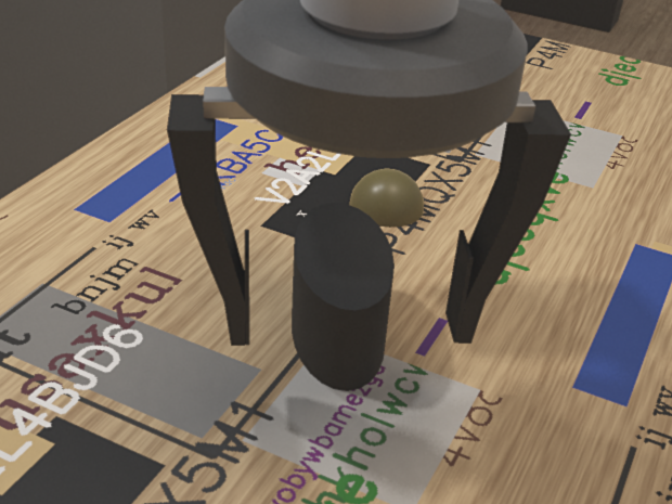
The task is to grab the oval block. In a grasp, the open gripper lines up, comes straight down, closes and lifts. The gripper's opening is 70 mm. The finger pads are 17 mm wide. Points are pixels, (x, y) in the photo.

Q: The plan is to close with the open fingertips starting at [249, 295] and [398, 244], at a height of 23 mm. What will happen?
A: It's held firmly, and lifts cleanly.
